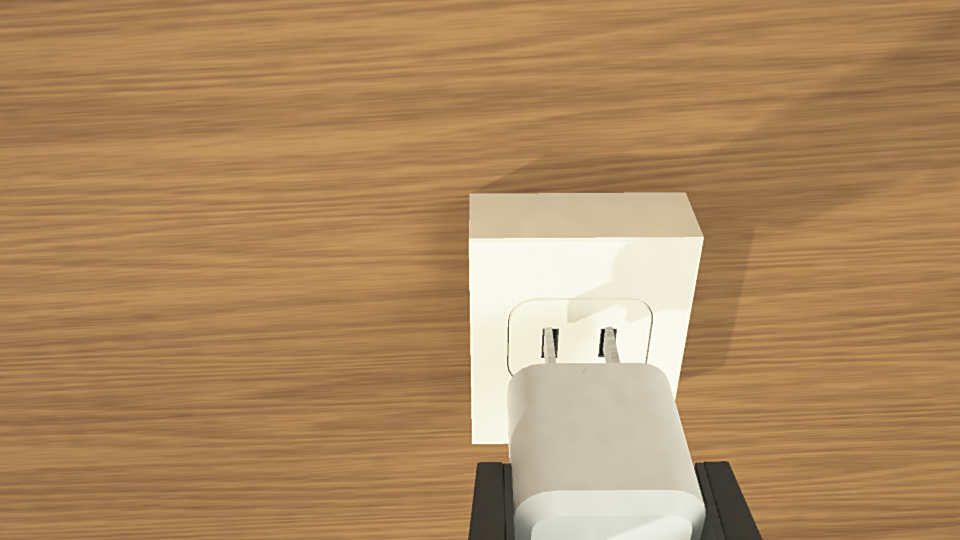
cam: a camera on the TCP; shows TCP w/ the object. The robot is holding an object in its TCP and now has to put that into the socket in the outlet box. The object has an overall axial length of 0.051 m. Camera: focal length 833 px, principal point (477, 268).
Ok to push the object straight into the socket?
Not yet. Move the object 6.2 mm further from the camera. Then push it straight in.
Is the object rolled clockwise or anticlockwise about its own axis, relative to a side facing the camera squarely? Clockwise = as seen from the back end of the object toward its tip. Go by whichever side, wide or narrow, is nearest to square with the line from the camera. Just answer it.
Clockwise
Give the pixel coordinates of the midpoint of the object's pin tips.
(577, 337)
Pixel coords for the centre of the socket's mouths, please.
(578, 343)
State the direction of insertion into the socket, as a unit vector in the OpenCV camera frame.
[0.00, -0.57, 0.82]
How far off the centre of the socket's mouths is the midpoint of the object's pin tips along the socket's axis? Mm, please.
5.3 mm
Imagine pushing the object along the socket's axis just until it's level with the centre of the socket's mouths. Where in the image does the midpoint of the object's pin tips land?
(575, 321)
